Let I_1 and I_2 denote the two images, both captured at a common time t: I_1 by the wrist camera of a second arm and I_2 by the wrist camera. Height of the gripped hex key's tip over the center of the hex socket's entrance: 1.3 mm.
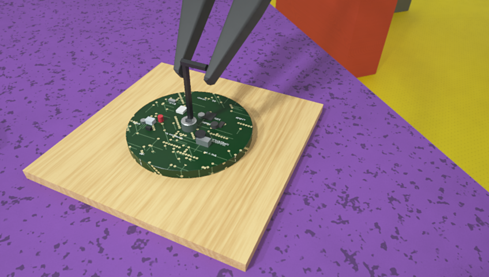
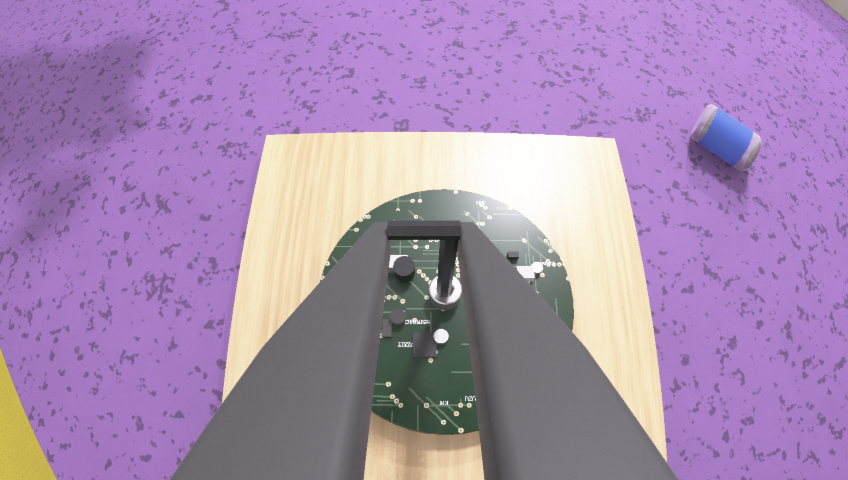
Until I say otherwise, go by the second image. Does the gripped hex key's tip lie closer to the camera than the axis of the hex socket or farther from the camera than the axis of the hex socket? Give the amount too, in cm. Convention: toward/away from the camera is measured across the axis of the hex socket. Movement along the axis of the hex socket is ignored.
0.17 cm closer
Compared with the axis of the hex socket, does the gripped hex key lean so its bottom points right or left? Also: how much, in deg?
0.0°
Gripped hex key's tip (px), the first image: x=190, y=117
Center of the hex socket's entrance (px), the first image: x=188, y=120
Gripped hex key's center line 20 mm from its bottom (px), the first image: x=188, y=95
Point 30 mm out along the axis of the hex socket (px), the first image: x=185, y=85
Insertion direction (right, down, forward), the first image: [-0.02, 0.76, 0.65]
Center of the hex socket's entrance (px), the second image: x=445, y=288
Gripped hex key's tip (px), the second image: x=443, y=291
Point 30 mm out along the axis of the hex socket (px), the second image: x=449, y=252
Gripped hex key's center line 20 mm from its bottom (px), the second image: x=446, y=269
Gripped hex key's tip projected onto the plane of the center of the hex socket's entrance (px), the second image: x=443, y=292
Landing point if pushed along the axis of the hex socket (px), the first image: x=190, y=119
